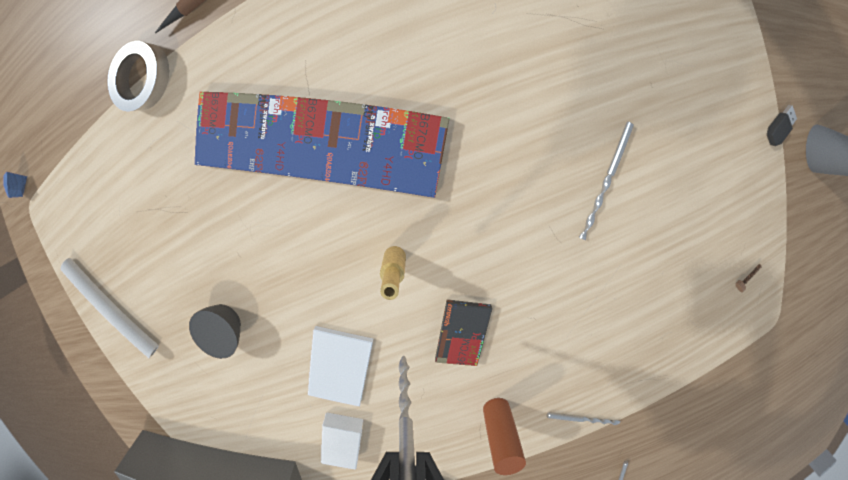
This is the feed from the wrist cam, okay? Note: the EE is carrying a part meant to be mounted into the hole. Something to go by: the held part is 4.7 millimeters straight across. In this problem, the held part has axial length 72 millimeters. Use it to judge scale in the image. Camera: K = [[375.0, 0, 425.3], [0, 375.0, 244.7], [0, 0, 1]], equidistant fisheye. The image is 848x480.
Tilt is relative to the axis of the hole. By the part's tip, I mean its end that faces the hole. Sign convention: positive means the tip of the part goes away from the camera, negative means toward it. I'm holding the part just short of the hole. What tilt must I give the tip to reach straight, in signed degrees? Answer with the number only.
-5.5
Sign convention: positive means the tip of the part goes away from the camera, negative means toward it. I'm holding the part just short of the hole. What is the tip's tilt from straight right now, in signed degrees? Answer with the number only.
5.5
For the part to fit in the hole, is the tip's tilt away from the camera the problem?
Yes
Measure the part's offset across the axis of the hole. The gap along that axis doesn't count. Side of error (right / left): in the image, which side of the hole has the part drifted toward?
Right
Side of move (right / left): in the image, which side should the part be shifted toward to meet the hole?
Left
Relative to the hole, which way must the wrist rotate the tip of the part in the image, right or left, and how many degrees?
Right, 1.9 degrees
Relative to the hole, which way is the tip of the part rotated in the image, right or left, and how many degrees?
Left, 1.9 degrees
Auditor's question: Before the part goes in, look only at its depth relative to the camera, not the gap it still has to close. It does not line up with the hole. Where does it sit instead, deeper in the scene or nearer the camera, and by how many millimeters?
Deeper in the scene, 22.0 mm
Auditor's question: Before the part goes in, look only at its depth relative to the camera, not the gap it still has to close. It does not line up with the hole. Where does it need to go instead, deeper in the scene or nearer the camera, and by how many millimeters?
Nearer the camera, 22.0 mm
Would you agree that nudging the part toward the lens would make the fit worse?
No
